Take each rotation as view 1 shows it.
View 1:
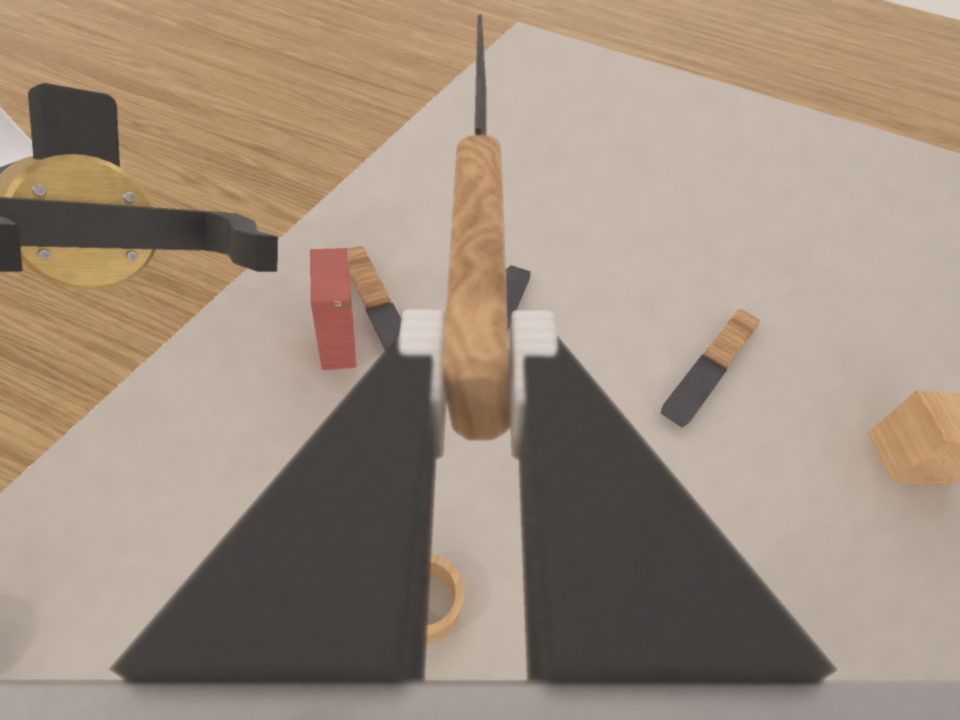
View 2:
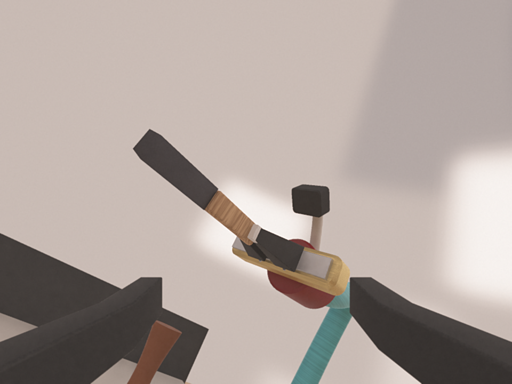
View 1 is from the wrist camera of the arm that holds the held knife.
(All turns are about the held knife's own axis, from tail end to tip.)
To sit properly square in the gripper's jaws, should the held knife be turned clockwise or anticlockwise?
clockwise
